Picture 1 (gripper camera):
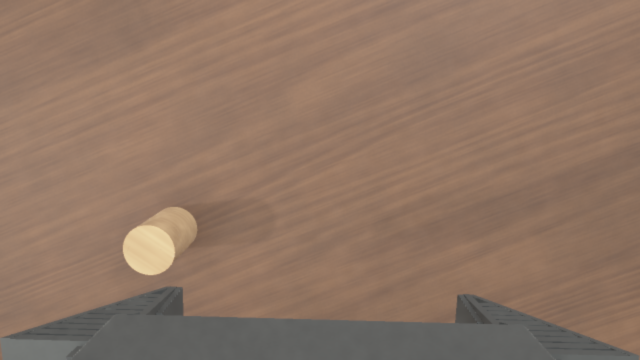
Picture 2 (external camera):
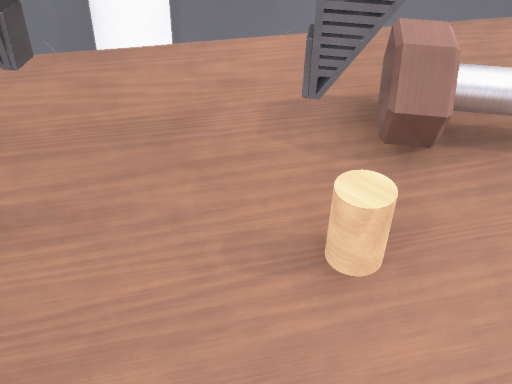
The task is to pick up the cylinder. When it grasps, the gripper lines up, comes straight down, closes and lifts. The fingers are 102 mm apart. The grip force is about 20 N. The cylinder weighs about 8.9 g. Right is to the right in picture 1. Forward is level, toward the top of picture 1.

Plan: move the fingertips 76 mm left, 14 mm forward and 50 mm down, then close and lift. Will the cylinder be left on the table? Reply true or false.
false
